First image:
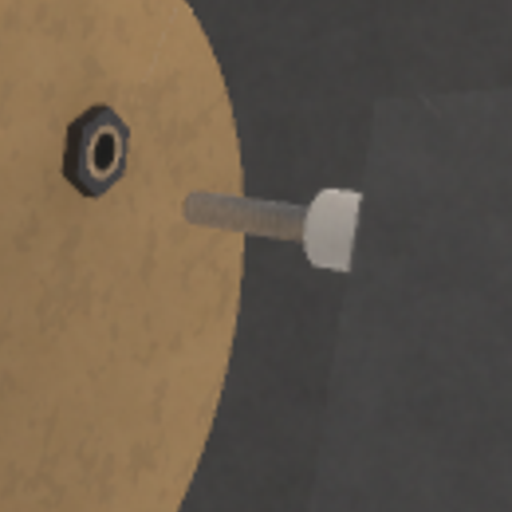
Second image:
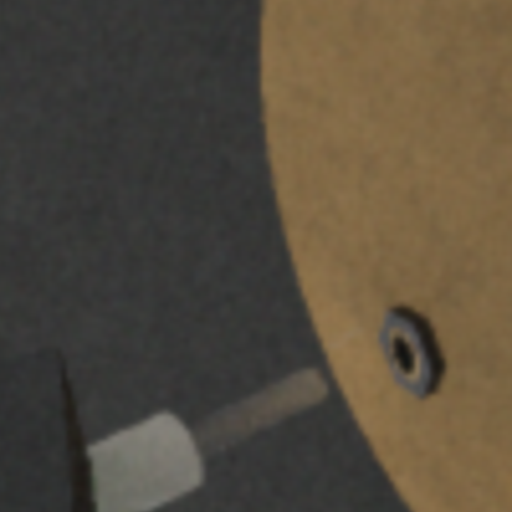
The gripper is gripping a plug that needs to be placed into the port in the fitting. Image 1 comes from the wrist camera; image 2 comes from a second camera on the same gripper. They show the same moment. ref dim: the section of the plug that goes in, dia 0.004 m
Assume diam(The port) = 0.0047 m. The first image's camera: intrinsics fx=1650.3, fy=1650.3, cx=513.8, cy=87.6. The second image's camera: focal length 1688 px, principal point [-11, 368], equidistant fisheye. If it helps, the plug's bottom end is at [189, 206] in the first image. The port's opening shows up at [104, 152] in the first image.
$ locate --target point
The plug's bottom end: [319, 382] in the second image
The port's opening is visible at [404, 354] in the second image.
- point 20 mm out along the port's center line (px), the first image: [252, 175]
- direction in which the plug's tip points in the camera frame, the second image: [0.88, -0.39, 0.26]
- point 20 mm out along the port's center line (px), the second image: [255, 414]
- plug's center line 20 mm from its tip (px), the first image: [340, 229]
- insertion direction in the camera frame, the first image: [-0.93, -0.12, 0.35]
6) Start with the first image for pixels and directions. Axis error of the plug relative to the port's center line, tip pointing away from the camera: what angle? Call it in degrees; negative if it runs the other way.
4
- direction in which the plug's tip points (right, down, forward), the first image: [-0.91, -0.10, 0.41]
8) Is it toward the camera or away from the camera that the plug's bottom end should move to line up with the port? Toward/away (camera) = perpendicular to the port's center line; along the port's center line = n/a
away
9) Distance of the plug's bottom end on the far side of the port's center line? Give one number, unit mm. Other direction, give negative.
-1.2
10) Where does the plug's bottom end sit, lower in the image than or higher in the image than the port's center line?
lower
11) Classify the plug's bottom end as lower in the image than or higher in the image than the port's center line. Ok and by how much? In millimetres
lower, 4.6 mm
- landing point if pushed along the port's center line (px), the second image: [419, 341]
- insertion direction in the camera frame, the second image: [0.91, -0.34, 0.24]
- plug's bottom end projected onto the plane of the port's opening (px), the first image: [91, 190]
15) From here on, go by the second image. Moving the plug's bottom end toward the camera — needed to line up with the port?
no
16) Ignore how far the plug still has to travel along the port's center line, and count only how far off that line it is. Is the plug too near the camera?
Yes
